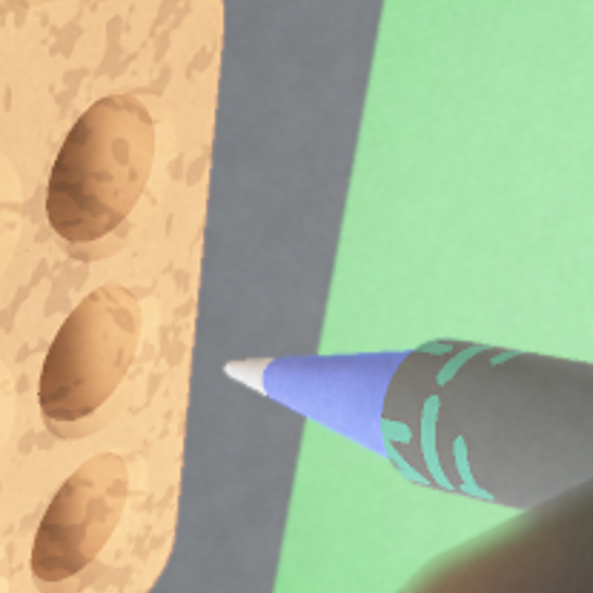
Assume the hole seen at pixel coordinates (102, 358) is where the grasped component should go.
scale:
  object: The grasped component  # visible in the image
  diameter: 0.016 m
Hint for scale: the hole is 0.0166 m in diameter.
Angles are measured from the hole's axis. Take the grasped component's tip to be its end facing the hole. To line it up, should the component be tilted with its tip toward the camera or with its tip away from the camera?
Tilt it 25° with its tip toward the camera.
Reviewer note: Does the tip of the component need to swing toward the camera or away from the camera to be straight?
The tip needs to swing 25° toward the camera.
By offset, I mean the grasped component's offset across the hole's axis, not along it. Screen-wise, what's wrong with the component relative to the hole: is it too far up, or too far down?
It's too far up on the screen.
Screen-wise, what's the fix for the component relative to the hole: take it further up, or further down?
Take it further down on the screen.
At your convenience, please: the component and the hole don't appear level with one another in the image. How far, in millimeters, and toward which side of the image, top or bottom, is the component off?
Toward the top, 5 mm
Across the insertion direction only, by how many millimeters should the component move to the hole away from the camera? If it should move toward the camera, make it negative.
-9 mm
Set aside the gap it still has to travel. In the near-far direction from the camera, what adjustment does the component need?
Move it nearer the camera.
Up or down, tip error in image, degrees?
Down 7°
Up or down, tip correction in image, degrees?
Up 7°
